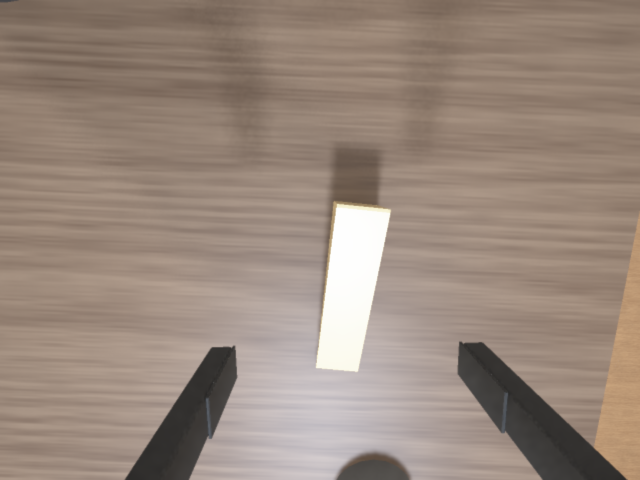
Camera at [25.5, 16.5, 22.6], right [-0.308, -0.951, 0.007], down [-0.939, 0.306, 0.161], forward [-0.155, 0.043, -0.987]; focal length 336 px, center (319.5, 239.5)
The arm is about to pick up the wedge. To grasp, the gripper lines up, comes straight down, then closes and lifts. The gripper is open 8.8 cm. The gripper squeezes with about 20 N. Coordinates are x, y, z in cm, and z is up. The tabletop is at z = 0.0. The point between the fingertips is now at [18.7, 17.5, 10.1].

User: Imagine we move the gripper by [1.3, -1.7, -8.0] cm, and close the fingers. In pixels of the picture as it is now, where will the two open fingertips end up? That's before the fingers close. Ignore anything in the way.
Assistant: [285, 268] and [426, 266]

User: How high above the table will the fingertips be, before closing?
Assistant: 2.1 cm

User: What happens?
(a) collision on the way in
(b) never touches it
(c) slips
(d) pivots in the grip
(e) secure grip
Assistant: e

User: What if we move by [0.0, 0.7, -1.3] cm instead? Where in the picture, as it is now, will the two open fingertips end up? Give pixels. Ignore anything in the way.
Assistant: [228, 350] and [429, 346]

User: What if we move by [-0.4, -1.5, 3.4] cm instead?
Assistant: [260, 418] and [557, 412]

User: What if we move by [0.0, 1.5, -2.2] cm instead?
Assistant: [217, 346] and [407, 343]
